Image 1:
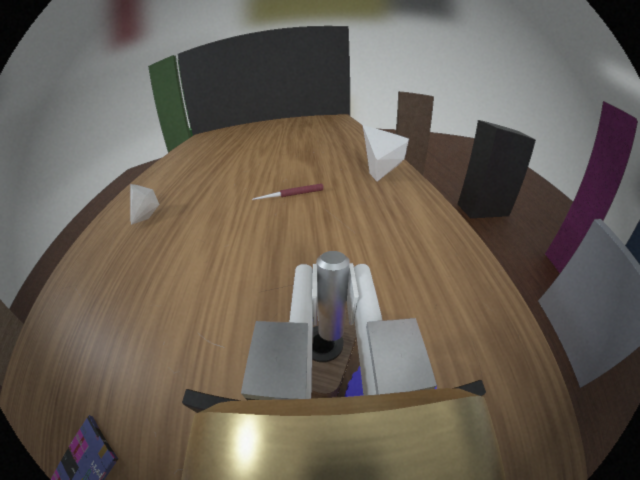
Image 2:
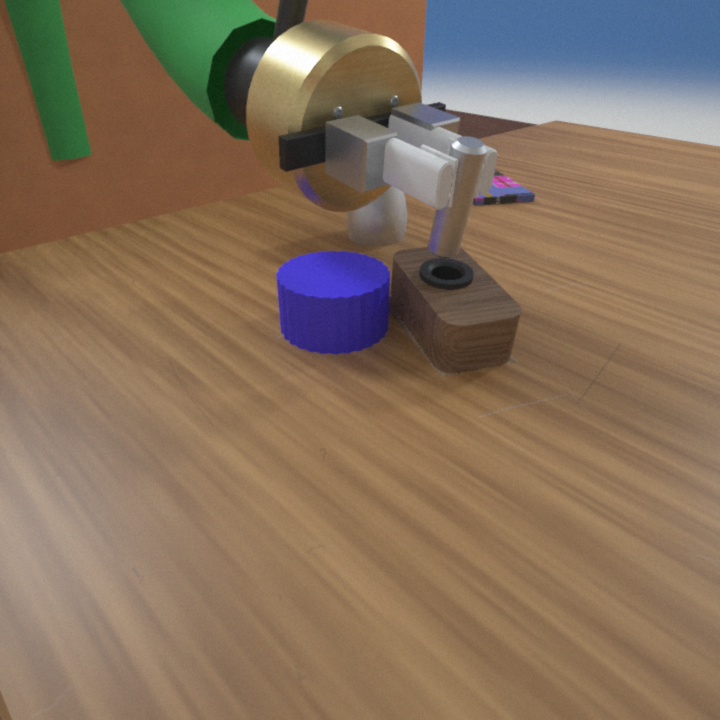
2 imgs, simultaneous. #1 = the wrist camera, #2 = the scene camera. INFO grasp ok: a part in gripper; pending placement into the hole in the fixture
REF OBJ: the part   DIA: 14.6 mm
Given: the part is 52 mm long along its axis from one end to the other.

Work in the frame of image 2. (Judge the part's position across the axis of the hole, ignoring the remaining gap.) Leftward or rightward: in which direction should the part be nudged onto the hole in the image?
Rightward
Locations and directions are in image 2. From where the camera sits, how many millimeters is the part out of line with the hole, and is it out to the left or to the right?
3 mm, to the left
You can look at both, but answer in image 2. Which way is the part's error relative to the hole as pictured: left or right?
Left
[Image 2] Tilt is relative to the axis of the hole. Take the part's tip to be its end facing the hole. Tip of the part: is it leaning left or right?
Left.
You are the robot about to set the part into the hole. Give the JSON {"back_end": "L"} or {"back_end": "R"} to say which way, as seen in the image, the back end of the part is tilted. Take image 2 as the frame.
{"back_end": "R"}
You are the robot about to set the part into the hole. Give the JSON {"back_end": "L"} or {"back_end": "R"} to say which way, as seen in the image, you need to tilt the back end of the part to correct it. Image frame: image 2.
{"back_end": "L"}
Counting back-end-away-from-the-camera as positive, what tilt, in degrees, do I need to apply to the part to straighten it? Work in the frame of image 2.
5 degrees
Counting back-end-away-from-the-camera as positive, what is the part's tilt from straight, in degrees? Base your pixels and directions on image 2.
-5 degrees
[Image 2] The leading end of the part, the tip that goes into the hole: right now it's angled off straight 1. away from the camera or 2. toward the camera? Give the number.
1
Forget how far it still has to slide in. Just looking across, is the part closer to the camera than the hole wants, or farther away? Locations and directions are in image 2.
closer
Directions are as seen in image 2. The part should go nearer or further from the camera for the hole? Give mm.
Further, 4 mm.
